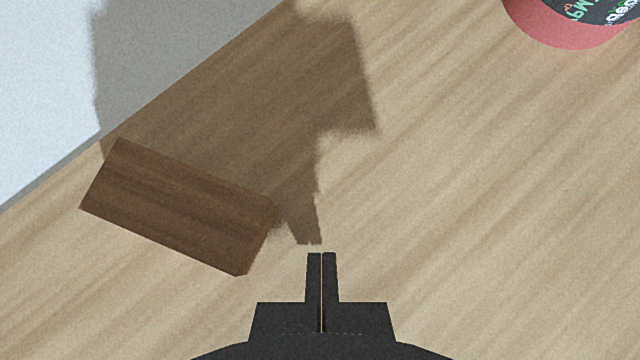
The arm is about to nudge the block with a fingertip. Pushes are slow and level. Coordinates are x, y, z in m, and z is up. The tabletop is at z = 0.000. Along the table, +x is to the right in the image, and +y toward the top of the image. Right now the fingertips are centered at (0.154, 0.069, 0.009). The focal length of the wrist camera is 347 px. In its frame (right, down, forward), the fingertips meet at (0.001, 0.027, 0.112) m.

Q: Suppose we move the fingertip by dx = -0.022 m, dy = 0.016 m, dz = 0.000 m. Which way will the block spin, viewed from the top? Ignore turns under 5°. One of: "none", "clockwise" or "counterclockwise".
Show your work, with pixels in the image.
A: The push goes from (321, 265) to (255, 214).
In the image, it goes mostly left.
The center of mass is at (187, 208).
The push's line passes above the center of mass.
Pushing left, above the center of mass, turns it counterclockwise.
Answer: counterclockwise

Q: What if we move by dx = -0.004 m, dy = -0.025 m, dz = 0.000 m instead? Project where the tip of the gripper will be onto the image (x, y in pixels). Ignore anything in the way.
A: (308, 350)
